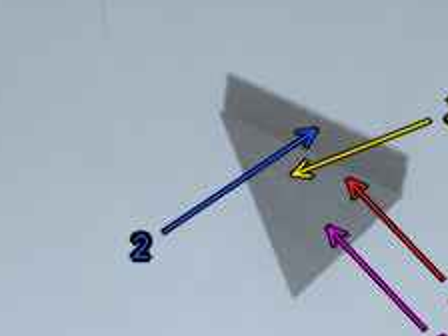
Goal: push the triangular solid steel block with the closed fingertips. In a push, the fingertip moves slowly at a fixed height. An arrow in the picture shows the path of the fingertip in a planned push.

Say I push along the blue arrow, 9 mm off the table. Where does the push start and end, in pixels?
From [164, 231] to [315, 130]

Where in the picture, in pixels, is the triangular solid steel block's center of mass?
[305, 202]

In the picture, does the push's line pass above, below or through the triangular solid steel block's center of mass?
Above it

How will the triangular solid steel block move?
It slides, and turns clockwise by about 50° (seen from above).
